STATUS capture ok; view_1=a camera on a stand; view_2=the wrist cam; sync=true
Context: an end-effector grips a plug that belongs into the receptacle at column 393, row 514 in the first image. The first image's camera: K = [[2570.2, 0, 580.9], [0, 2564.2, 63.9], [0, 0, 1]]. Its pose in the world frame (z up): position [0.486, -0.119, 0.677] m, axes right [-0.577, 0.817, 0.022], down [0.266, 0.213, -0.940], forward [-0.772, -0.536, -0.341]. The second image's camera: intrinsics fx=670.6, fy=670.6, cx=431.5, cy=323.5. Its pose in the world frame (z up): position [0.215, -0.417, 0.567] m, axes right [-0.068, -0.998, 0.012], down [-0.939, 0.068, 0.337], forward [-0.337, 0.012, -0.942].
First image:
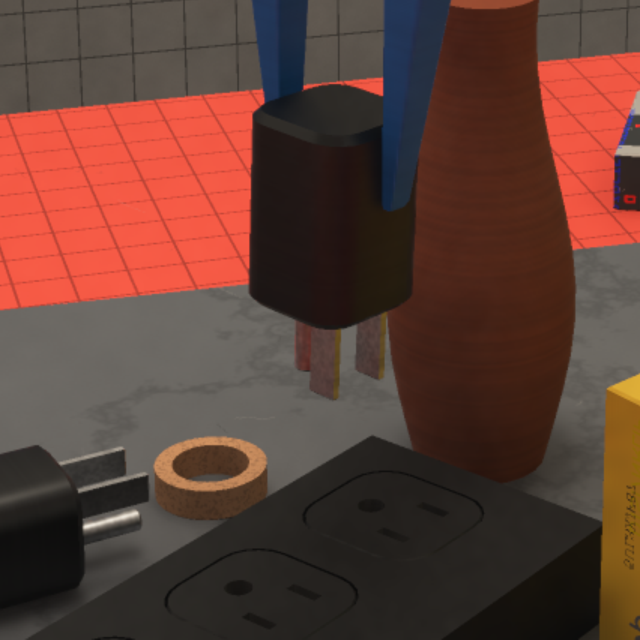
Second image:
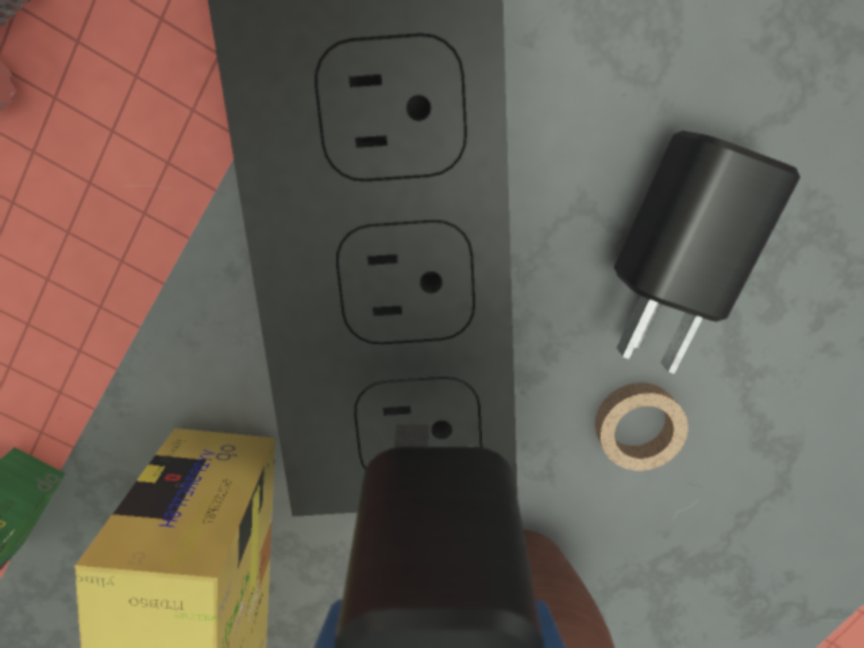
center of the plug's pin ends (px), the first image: (327,376)
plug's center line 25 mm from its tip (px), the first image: (331,259)
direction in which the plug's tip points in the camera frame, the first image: [-0.06, 0.94, 0.32]
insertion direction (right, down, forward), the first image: [-0.02, 0.94, 0.34]
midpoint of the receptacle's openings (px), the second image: (418,431)
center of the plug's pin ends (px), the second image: (438,454)
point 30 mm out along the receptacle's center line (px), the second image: (418,499)
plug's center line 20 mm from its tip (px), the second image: (438,517)
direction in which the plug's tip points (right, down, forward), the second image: [0.01, -0.37, 0.93]
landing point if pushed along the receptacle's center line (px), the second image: (435,382)
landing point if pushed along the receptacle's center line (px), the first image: (329,533)

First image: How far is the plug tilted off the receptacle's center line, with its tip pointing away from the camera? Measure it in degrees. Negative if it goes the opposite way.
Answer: -1

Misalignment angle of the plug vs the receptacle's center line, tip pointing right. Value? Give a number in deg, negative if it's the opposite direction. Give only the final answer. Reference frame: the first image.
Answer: -2

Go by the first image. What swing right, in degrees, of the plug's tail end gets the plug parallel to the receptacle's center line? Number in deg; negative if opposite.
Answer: -2

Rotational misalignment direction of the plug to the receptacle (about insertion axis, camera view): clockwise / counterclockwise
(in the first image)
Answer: clockwise

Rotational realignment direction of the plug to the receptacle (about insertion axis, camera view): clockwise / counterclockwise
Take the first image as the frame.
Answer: counterclockwise

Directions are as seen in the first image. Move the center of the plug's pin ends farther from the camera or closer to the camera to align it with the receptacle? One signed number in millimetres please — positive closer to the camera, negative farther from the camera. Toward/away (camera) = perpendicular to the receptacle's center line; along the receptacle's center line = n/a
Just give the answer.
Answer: -7

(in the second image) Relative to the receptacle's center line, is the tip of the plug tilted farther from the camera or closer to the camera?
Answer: closer

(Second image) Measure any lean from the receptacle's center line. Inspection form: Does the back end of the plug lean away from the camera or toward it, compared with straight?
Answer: The back end leans 2° away from the camera.
